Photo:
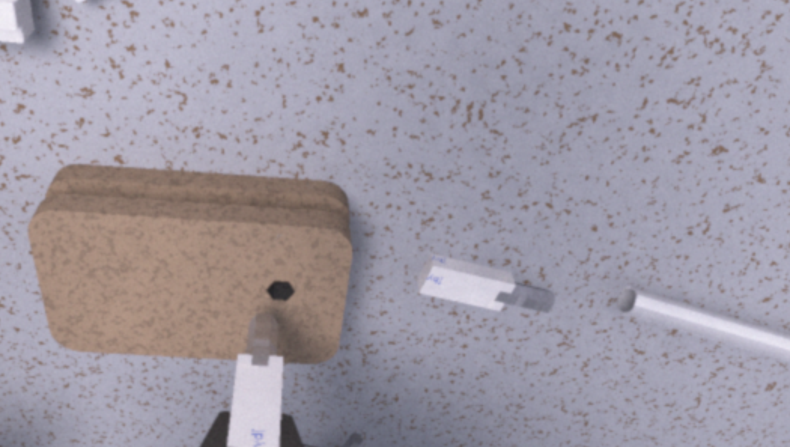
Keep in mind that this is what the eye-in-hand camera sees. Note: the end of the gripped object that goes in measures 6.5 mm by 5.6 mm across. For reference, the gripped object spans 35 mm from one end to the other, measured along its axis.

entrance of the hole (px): (280, 290)
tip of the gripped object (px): (263, 322)
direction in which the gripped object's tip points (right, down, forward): [0.00, -0.63, 0.78]
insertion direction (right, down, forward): [0.00, -0.63, 0.78]
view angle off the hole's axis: 41 degrees
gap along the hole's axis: 8 mm
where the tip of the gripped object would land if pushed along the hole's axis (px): (265, 299)
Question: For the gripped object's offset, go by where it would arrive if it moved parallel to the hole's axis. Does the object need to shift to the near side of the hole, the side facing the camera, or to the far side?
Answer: near
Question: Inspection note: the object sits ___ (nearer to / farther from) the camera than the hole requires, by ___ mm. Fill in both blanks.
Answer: Farther from, 3 mm
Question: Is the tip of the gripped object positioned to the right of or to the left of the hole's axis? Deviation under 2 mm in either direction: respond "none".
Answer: left
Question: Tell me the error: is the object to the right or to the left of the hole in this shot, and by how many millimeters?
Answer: To the left, 3 millimeters
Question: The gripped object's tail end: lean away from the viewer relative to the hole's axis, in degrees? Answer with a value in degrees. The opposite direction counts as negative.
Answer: 0
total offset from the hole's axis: 4 mm
